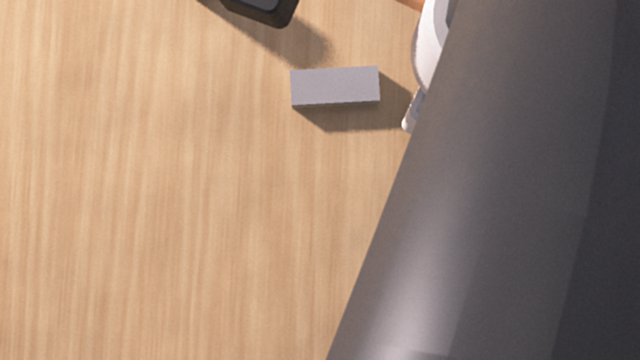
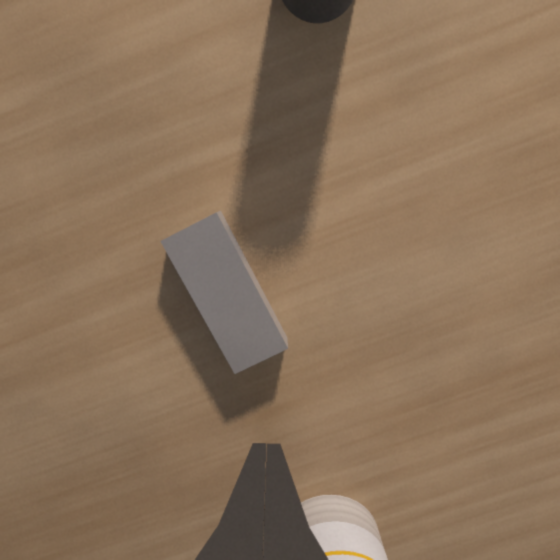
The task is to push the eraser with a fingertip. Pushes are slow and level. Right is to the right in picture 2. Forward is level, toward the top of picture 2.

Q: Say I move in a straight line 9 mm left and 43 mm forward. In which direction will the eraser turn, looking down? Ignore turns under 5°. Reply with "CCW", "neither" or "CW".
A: neither
